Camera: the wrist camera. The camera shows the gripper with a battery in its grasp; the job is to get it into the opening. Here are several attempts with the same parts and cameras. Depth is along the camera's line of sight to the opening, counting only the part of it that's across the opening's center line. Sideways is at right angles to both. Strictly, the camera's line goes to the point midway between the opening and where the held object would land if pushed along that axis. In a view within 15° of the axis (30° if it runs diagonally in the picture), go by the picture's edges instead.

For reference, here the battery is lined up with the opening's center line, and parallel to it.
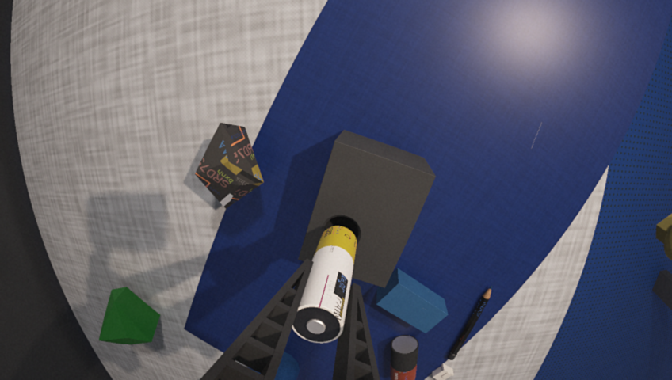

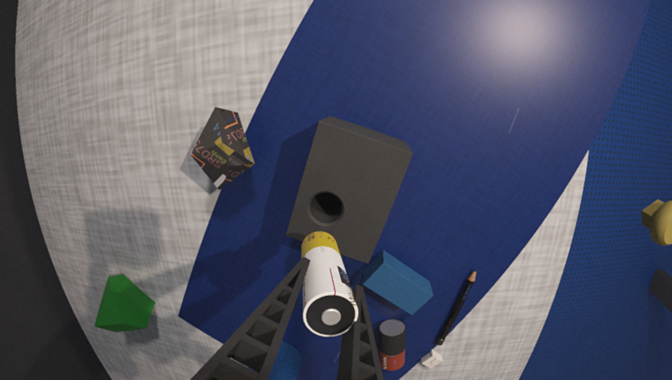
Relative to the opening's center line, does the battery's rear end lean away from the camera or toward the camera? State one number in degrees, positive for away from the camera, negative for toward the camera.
-10.6
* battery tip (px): (319, 248)

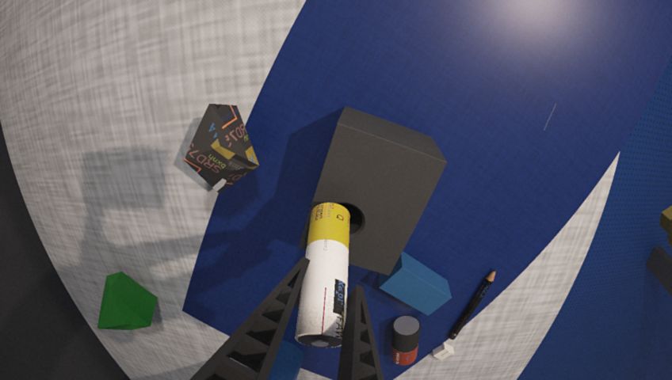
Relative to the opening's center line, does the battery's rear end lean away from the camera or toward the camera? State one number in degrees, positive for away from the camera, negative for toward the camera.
+18.8
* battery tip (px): (330, 215)

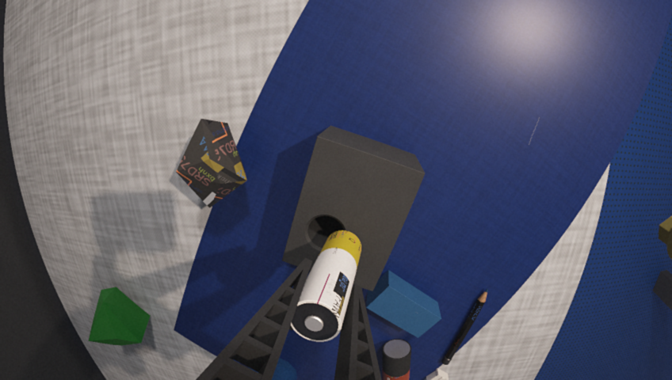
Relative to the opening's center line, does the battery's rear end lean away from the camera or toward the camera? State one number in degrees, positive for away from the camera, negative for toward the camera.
-2.7
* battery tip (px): (343, 246)

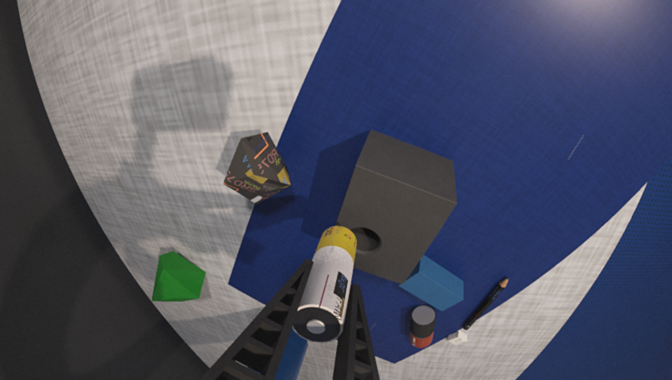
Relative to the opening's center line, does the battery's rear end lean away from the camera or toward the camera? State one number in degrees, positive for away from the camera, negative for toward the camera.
-18.3
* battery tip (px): (338, 242)

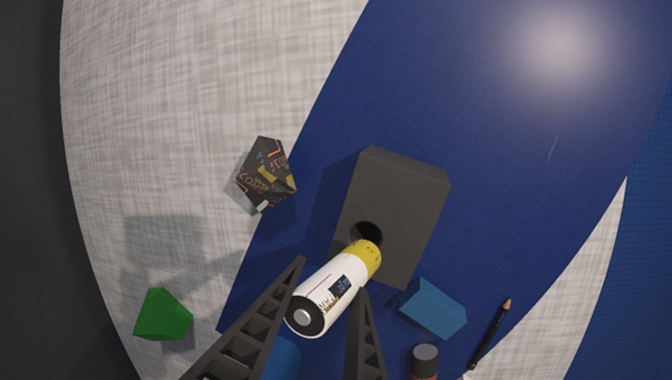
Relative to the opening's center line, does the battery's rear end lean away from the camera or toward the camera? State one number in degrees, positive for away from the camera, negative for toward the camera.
-1.6
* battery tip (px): (363, 256)

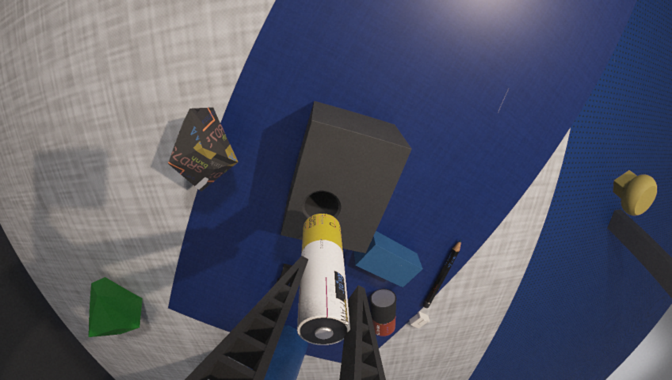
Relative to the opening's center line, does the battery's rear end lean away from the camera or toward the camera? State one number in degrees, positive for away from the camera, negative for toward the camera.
0.0
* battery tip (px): (321, 228)

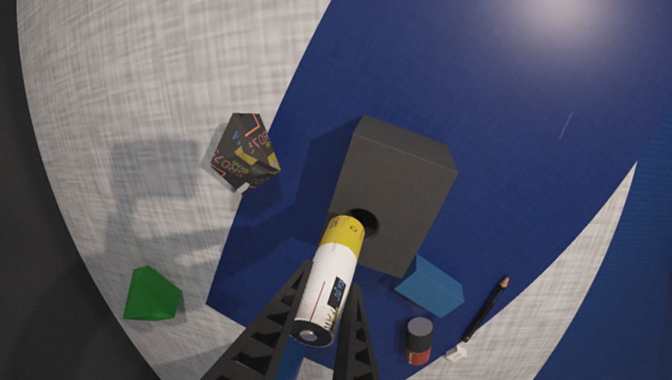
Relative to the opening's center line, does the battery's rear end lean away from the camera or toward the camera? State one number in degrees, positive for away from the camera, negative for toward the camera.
+4.9
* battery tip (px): (346, 230)
